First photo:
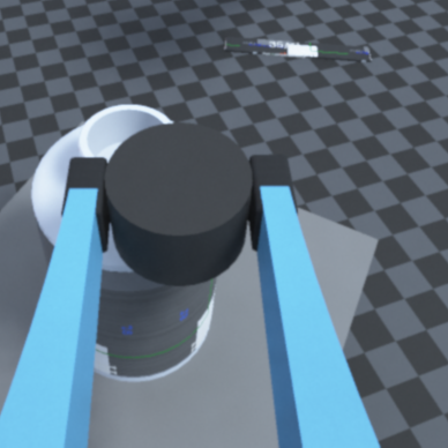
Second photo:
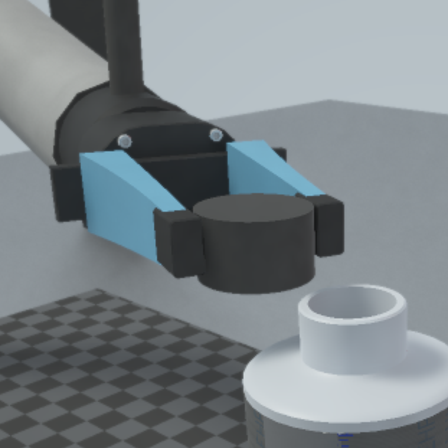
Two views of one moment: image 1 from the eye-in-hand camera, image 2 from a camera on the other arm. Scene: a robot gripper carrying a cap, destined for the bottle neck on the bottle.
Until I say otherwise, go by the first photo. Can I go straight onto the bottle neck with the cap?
No. Tilt the cap's rear end 2 degrees right, pivoting on its leading end. Shift the cap 14.6 mm left and 34.8 mm away from the camera. Then push it straight on.
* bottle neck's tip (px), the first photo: (127, 137)
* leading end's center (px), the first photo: (179, 226)
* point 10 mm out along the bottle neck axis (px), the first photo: (126, 113)
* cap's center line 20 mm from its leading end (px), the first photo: (178, 178)
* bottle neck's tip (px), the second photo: (352, 302)
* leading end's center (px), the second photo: (257, 275)
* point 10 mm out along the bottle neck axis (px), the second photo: (351, 269)
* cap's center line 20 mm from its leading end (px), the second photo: (254, 212)
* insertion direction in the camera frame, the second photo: [0.01, 0.93, 0.38]
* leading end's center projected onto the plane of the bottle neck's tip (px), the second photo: (257, 277)
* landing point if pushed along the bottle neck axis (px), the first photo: (179, 228)
